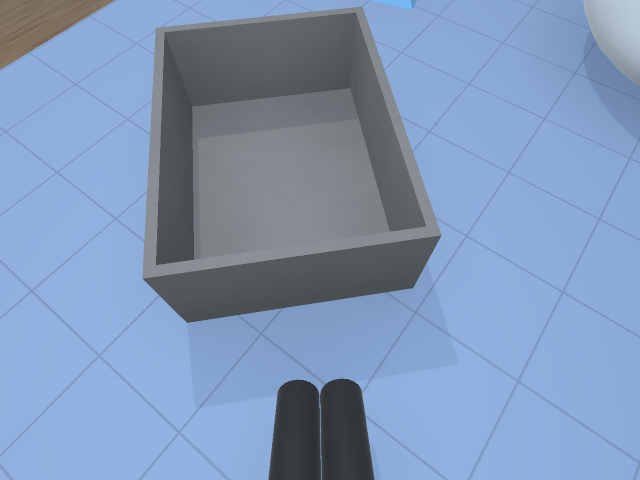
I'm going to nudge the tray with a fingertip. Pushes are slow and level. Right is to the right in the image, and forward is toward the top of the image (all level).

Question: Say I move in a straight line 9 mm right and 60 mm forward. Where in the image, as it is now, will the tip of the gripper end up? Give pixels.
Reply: [343, 244]

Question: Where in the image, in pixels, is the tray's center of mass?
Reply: [281, 162]

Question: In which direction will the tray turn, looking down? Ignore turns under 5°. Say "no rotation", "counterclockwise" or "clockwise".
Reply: counterclockwise

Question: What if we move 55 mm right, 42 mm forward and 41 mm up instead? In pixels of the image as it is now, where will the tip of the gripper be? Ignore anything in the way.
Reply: [506, 232]
